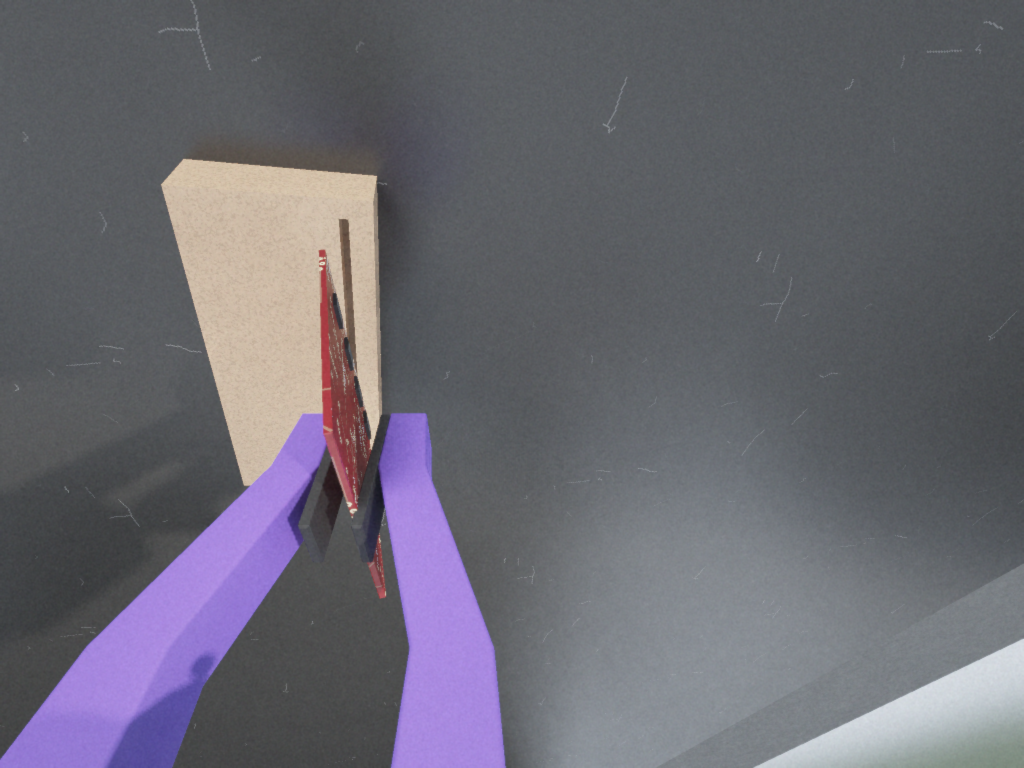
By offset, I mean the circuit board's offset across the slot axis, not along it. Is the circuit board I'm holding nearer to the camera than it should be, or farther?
It's farther than it should be.
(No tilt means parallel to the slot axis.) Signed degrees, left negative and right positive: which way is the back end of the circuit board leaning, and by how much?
+8°
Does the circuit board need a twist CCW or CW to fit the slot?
It needs an 8° twist CW.
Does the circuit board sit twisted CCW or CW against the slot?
It sits twisted 8° CCW.
